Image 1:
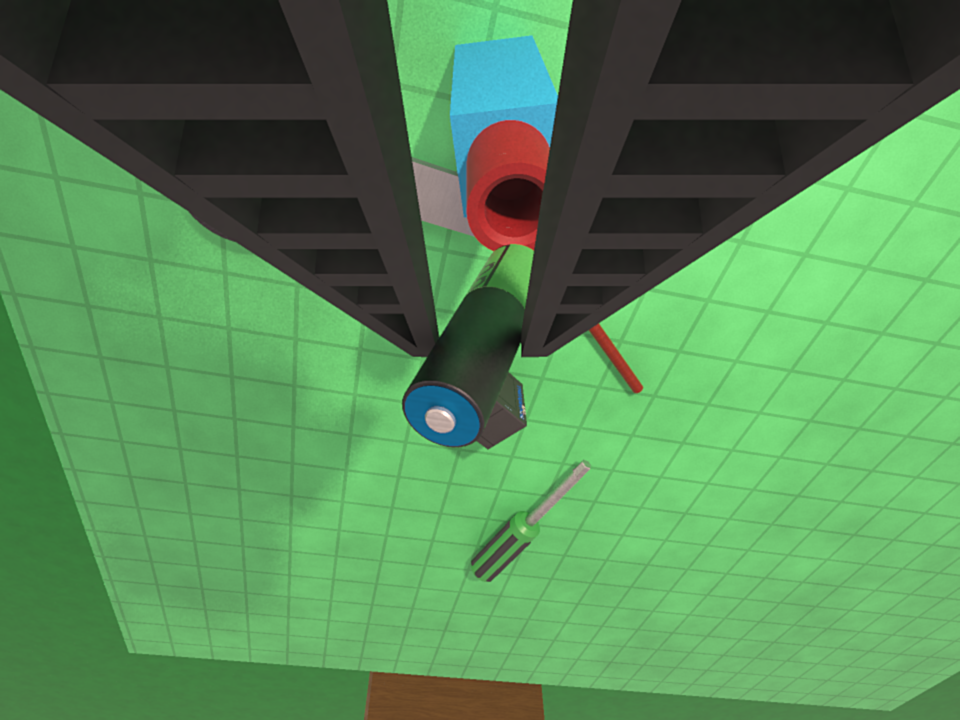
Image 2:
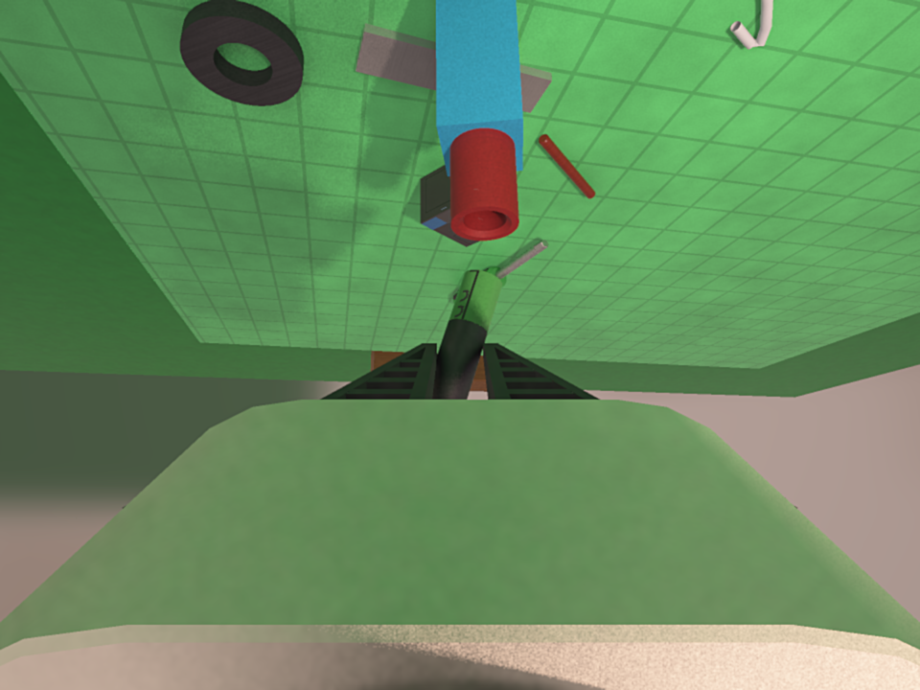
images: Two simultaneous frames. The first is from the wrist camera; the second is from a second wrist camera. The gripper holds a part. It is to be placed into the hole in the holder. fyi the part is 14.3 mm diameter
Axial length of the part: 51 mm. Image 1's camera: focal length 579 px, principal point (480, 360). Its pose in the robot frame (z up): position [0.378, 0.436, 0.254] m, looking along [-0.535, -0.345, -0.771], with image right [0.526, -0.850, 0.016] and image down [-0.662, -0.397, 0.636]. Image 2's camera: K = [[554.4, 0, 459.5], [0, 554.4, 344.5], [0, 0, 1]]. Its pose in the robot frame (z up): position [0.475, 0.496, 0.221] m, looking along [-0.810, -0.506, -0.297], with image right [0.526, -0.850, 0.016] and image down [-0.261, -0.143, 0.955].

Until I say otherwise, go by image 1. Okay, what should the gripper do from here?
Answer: Tilt the part's back end 17° to the right and 5° away from the viewer, pivoting on its tip. Shift the part 1.8 mm to the right and 5.8 mm toward the viewer. Then guide it straight in.

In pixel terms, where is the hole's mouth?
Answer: (516, 211)

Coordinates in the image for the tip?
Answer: (516, 272)

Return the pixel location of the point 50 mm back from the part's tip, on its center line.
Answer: (441, 417)

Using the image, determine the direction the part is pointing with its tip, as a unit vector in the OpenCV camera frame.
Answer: [0.29, -0.59, 0.76]

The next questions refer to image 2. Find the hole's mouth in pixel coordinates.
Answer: (484, 224)

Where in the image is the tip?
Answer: (483, 279)

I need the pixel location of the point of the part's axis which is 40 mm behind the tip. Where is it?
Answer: (450, 382)

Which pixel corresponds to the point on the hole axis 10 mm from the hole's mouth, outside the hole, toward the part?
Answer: (485, 249)

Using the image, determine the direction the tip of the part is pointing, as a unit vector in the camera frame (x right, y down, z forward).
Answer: [0.29, -0.90, 0.31]

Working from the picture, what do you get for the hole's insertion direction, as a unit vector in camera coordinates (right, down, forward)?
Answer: [-0.02, -0.95, 0.30]

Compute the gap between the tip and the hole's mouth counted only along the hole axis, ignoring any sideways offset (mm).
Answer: 18.6 mm

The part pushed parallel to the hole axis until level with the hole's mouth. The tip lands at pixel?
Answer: (481, 232)

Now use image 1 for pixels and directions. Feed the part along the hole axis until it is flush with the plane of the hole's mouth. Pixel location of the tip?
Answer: (512, 234)

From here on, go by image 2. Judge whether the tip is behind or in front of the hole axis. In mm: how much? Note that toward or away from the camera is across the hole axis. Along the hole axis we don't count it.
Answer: Behind, 6.0 mm

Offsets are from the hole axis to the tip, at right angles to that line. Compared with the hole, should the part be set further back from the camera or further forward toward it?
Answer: Further forward
